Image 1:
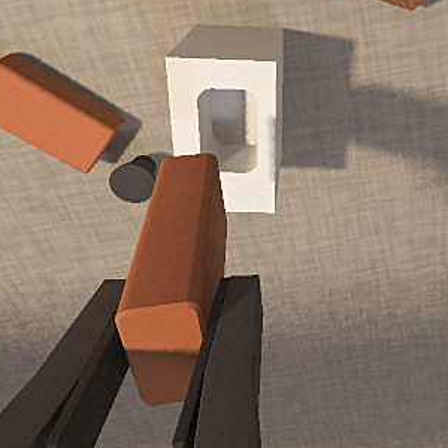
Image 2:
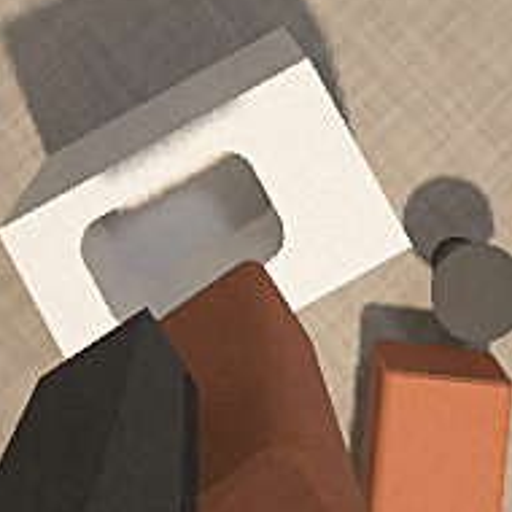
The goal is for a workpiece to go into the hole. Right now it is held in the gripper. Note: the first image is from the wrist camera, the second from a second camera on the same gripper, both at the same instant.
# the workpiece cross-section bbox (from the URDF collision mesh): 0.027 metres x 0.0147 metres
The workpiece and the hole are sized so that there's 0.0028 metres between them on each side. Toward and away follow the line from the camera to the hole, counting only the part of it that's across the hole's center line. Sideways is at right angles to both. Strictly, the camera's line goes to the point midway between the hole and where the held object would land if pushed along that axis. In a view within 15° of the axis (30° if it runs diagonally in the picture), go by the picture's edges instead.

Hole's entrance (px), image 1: (228, 132)
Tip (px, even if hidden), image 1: (196, 194)
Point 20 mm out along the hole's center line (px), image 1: (218, 160)
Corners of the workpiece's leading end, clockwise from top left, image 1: (163, 158), (214, 153), (225, 226), (179, 232)
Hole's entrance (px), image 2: (182, 240)
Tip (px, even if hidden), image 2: (198, 364)
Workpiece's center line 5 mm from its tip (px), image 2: (198, 380)
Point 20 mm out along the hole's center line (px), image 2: (179, 290)
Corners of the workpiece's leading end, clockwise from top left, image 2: (84, 377), (253, 258), (312, 351), (141, 474)
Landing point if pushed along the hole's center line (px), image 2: (199, 253)
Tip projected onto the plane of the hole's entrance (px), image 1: (219, 136)
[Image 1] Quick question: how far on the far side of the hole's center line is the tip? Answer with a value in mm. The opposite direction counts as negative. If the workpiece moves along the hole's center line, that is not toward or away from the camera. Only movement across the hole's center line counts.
2.6
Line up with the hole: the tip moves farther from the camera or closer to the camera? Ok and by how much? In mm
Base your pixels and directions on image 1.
Closer, 2.6 mm
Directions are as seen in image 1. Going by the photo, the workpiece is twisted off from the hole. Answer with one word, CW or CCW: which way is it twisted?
CCW
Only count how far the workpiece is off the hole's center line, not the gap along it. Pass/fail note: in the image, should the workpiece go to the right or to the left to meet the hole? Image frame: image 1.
To the right
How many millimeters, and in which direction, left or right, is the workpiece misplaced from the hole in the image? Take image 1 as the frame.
2.6 mm, left
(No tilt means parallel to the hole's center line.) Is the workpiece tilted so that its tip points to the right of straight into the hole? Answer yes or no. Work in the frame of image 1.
no
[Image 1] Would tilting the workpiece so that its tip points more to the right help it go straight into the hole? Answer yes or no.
yes
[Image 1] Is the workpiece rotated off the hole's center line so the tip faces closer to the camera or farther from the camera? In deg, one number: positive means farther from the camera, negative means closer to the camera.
0
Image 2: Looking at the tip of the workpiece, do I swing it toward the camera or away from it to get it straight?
Toward
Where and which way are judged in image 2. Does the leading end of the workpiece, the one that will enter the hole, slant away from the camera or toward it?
away
